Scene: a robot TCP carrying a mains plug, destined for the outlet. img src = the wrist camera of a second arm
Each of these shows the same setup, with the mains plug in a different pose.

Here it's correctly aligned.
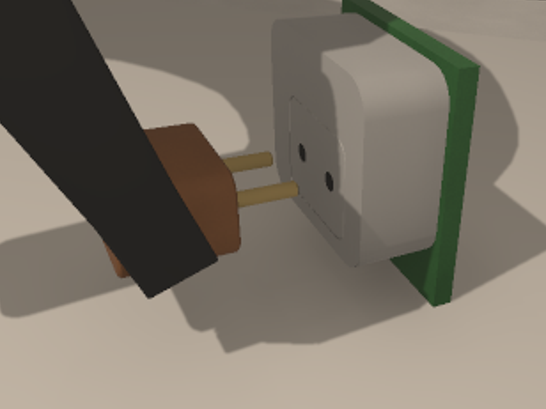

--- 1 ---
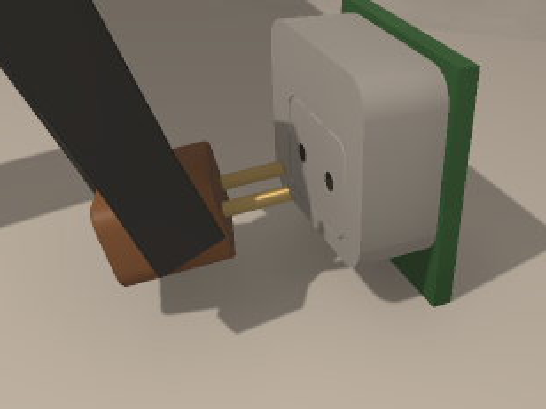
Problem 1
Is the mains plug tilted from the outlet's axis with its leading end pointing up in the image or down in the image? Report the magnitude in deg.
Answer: Up, 4 deg
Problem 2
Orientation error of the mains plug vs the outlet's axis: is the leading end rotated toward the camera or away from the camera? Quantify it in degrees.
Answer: Toward, 19 deg
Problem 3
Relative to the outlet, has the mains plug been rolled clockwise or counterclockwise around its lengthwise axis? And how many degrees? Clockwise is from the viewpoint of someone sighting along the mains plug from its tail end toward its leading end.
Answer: Counterclockwise, 8 deg
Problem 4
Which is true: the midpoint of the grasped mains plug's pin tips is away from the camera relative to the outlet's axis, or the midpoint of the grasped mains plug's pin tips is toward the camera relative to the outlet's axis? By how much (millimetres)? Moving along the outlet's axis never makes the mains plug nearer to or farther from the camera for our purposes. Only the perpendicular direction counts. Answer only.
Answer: Away, 2.9 mm
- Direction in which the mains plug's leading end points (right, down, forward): [0.95, -0.27, 0.16]
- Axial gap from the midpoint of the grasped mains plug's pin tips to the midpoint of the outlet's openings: 7.8 mm

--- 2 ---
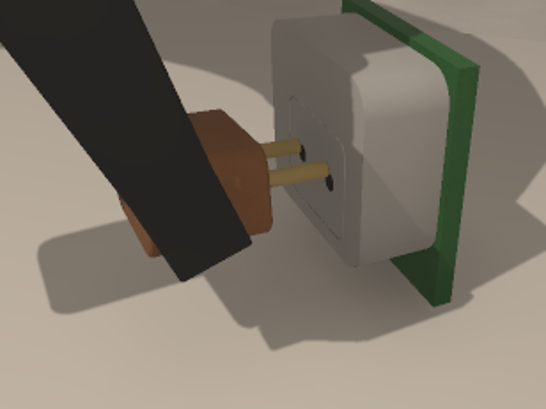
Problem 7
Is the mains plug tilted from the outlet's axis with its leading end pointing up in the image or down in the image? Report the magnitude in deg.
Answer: 0 deg
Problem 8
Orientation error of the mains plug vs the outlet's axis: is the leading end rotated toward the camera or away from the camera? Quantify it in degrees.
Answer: 0 deg
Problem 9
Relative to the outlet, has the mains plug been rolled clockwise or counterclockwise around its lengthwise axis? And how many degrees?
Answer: Counterclockwise, 5 deg
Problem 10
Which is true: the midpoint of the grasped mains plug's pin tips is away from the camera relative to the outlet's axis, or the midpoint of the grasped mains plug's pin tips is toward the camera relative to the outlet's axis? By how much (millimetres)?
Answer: Toward, 7.0 mm
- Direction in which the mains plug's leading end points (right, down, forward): [0.85, -0.23, 0.47]
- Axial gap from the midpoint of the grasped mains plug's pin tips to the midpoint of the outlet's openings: 2.8 mm

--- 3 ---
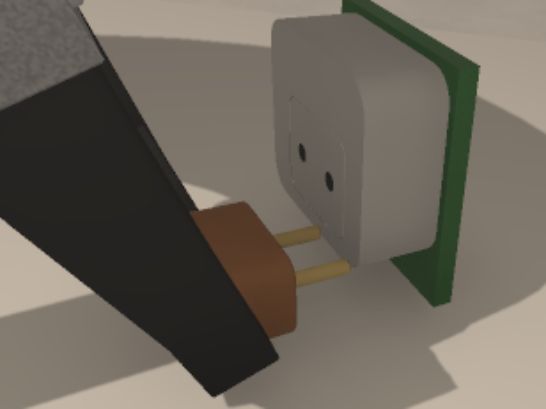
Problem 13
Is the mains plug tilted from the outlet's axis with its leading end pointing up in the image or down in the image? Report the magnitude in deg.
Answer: 0 deg
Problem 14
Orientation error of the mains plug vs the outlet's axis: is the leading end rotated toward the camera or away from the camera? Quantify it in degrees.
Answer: Away, 1 deg
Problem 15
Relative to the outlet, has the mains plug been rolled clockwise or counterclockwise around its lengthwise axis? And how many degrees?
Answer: 0 deg
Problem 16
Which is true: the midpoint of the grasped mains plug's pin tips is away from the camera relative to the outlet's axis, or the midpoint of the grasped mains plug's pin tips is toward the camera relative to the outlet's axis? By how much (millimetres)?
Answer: Toward, 3.3 mm
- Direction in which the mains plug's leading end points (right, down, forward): [0.84, -0.23, 0.48]
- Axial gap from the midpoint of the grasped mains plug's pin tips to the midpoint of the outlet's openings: 1.5 mm

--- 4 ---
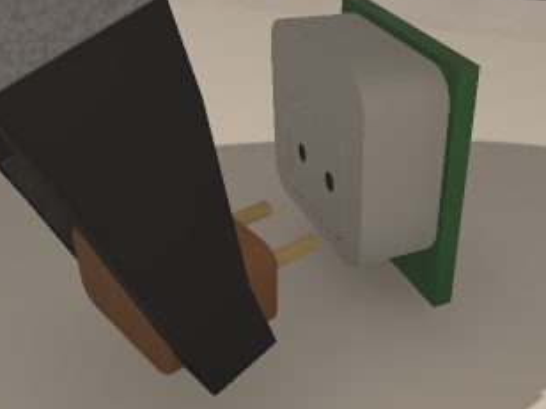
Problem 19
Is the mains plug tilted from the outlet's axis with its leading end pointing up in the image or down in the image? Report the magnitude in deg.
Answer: Up, 10 deg
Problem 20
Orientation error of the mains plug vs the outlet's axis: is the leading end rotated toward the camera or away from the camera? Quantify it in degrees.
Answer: Away, 14 deg
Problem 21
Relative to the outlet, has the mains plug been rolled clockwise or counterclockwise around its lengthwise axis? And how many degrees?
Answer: Clockwise, 5 deg
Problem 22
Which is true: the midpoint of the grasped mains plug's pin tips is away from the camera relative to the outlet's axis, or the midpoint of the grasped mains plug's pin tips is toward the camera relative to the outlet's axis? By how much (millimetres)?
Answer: Toward, 9.5 mm
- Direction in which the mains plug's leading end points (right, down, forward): [0.67, -0.38, 0.64]
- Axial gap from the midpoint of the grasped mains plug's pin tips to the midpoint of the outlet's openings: 13.8 mm

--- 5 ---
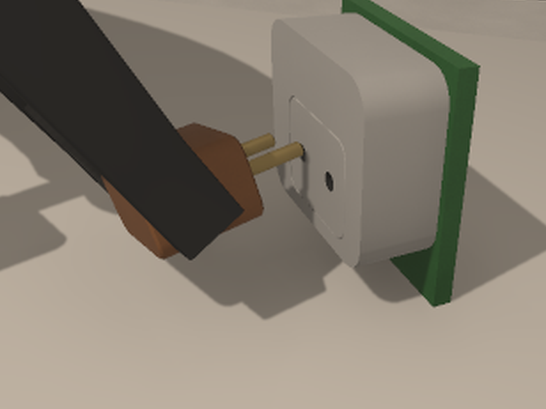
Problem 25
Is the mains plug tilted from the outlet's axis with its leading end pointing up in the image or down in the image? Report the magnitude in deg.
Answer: Up, 12 deg
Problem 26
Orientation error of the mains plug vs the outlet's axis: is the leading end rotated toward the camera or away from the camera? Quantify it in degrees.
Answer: Away, 2 deg
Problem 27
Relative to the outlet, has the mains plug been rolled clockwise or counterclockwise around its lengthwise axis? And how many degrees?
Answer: Counterclockwise, 15 deg
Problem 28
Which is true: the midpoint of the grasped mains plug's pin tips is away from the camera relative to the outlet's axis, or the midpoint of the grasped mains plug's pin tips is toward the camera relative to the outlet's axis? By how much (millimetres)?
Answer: Away, 13.1 mm
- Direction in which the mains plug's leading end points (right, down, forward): [0.78, -0.43, 0.46]
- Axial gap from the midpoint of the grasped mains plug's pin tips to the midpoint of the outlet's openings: 2.7 mm

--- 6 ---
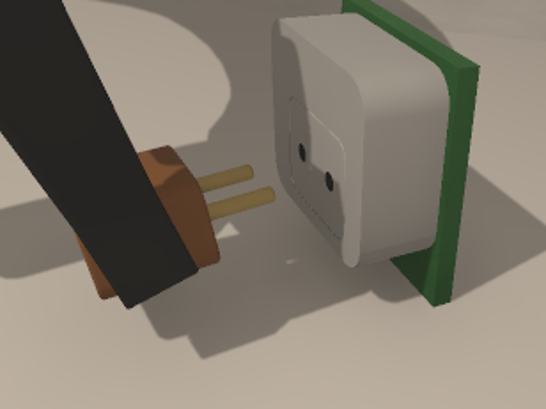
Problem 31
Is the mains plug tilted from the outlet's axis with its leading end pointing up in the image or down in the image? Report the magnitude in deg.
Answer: Up, 5 deg
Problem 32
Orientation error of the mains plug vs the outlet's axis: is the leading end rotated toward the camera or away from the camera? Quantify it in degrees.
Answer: Toward, 4 deg
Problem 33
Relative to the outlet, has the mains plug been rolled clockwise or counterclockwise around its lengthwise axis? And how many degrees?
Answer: Counterclockwise, 8 deg
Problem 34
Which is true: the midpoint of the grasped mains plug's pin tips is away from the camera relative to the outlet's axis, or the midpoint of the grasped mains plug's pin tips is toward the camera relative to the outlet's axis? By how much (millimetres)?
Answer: Away, 2.5 mm
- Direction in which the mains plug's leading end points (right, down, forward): [0.86, -0.32, 0.39]
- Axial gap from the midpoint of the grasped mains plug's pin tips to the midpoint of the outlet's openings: 15.3 mm

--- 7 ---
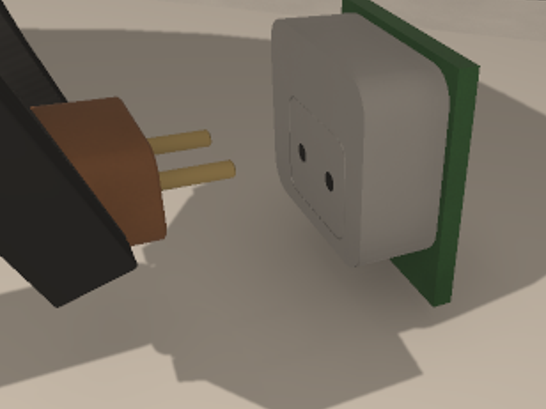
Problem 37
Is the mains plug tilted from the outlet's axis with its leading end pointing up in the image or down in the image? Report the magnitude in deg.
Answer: 0 deg
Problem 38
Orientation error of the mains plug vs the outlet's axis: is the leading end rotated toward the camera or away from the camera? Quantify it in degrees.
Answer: 0 deg
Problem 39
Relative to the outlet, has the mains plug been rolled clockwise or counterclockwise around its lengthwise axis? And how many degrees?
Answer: Counterclockwise, 1 deg
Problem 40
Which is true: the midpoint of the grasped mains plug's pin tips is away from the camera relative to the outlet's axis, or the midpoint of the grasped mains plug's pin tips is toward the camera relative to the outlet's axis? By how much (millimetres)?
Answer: Toward, 12.7 mm
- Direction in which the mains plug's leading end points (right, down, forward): [0.85, -0.23, 0.48]
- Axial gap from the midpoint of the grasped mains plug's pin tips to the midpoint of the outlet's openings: 28.4 mm
